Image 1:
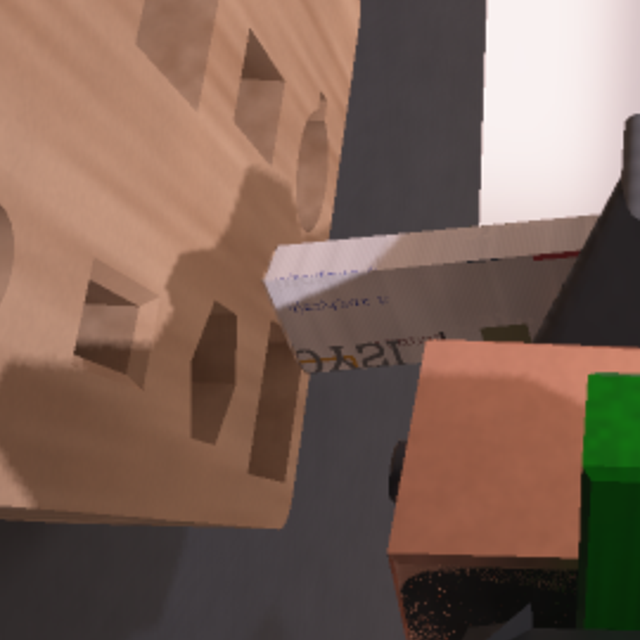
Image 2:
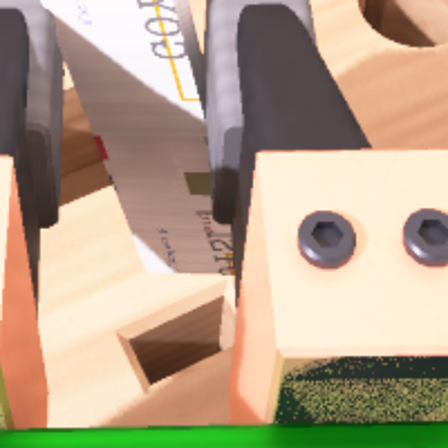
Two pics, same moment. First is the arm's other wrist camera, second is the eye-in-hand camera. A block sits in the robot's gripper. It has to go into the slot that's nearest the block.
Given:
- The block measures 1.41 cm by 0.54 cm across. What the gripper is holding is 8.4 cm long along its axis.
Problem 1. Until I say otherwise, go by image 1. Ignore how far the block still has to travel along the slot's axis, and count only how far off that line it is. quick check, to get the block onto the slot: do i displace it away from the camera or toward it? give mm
toward the camera, 3.2 mm

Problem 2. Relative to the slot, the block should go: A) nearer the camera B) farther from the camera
A

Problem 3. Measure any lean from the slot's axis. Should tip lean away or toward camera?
toward

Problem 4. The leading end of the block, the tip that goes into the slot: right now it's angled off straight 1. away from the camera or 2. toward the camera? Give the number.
1

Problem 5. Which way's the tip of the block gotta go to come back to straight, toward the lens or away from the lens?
Toward

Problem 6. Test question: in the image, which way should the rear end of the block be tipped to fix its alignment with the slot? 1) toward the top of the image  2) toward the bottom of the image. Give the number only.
2

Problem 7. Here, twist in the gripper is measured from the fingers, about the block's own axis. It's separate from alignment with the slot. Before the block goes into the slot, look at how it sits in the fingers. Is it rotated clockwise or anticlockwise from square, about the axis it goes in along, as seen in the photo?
It's rotated clockwise from square.

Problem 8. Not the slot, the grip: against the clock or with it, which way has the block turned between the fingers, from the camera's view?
with

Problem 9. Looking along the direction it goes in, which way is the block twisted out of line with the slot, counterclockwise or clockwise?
It's twisted 33.7° clockwise out of line.

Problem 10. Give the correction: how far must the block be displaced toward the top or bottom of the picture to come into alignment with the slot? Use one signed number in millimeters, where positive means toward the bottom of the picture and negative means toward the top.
+2.4 mm
